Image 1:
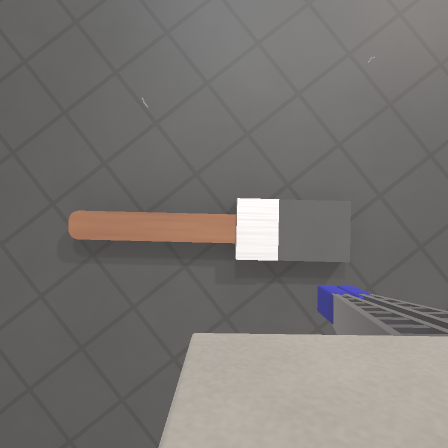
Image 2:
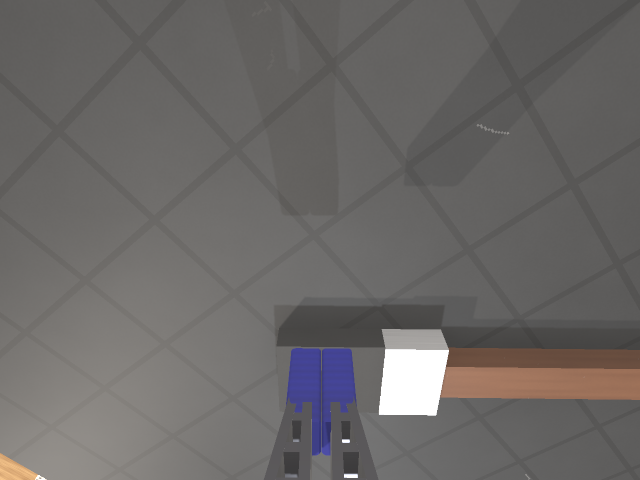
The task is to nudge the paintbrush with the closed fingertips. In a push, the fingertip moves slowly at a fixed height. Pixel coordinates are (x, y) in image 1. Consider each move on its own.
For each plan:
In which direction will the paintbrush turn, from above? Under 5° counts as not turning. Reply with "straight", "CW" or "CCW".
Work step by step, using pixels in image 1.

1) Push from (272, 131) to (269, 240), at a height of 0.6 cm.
Center of mass: (232, 228)
Looking along the push, its line passes 2.4 cm left of the center of mass.
Pushing on the left turns it clockwise.
Answer: CW

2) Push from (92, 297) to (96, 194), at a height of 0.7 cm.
Center of mass: (232, 228)
Looking along the push, its line passes 8.8 cm left of the center of mass.
Pushing on the left turns it clockwise.
Answer: CW

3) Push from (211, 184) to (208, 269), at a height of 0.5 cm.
Center of mass: (232, 228)
Looking along the push, its line passes 1.4 cm right of the center of mass.
Pushing on the right turns it counterclockwise.
Answer: CCW

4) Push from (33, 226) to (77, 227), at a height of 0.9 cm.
Center of mass: (232, 228)
Looking along the push, its line passes 0.2 cm right of the center of mass.
That leaves almost no lever to turn it.
Answer: straight

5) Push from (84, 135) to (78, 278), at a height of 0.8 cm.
Center of mass: (232, 228)
Looking along the push, its line passes 9.7 cm right of the center of mass.
Pushing on the right turns it counterclockwise.
Answer: CCW

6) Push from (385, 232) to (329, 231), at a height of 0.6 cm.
Center of mass: (232, 228)
The line of the push goes through the center of mass.
That leaves almost no lever to turn it.
Answer: straight

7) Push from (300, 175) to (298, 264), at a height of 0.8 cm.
Center of mass: (232, 228)
Looking along the push, its line passes 4.3 cm left of the center of mass.
Pushing on the left turns it clockwise.
Answer: CW

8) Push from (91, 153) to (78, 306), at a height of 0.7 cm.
Center of mass: (232, 228)
Looking along the push, its line passes 9.4 cm right of the center of mass.
Pushing on the right turns it counterclockwise.
Answer: CCW
